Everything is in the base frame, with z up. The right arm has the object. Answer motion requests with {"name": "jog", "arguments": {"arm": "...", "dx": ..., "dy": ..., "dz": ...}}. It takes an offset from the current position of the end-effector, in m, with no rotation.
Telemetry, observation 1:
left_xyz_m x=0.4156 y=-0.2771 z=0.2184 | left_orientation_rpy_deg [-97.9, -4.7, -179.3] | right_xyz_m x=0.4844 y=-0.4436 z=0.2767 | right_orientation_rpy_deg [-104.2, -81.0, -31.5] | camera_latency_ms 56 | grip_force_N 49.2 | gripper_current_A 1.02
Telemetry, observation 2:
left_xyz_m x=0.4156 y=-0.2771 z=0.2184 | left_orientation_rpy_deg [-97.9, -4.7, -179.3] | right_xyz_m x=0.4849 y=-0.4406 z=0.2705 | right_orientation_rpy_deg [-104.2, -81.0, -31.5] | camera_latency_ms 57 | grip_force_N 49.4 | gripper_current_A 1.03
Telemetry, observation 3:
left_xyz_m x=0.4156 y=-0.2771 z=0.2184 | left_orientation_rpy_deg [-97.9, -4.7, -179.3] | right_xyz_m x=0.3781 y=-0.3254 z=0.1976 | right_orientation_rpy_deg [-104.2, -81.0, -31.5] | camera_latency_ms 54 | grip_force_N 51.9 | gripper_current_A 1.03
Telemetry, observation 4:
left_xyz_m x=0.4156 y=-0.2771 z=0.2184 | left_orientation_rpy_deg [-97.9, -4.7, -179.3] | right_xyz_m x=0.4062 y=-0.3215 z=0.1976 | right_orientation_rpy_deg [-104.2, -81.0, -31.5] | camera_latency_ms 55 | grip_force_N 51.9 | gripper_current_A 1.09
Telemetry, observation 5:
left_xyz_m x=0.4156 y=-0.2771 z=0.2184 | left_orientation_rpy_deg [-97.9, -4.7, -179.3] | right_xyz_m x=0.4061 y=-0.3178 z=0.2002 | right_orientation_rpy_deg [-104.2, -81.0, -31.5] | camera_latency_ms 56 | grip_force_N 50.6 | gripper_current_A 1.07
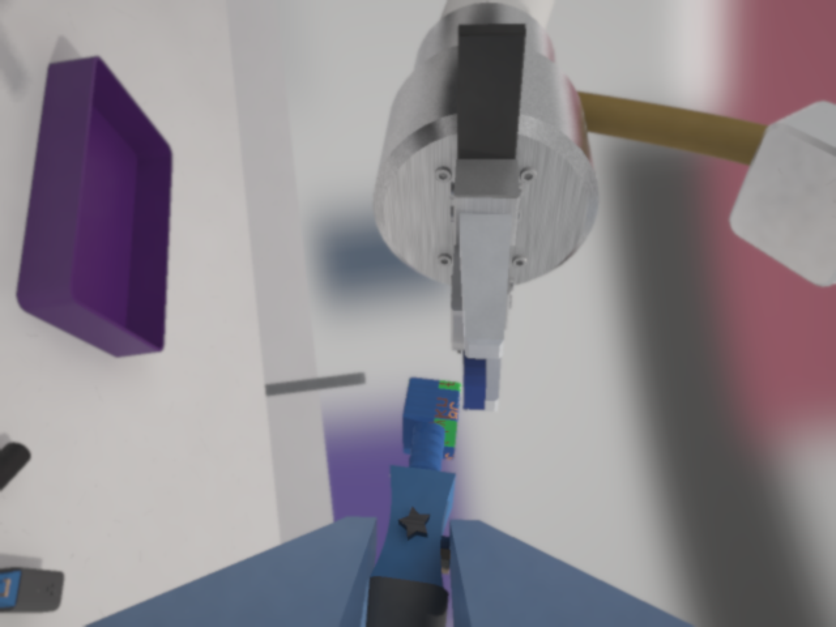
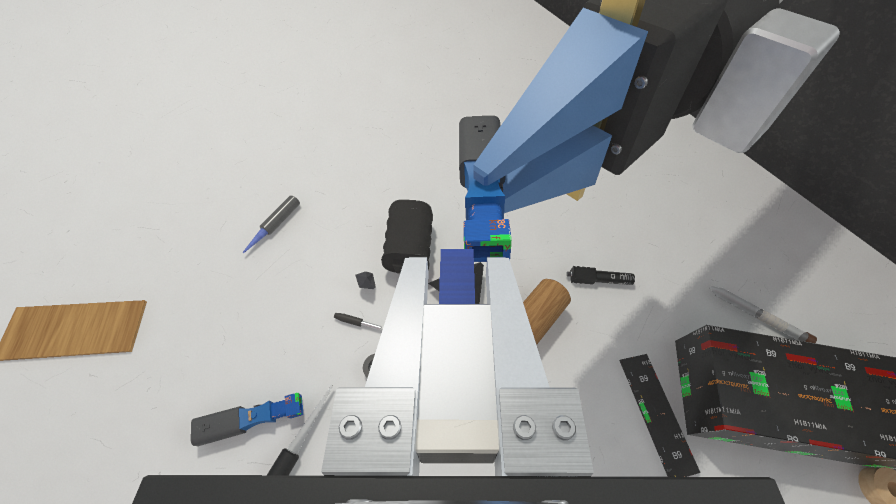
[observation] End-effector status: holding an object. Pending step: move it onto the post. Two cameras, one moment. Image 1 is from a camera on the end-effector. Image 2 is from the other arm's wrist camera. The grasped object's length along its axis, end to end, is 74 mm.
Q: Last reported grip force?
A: 50.6 N

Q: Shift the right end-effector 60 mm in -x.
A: {"name": "jog", "arguments": {"arm": "right", "dx": -0.0600, "dy": 0.0000, "dz": 0.0000}}
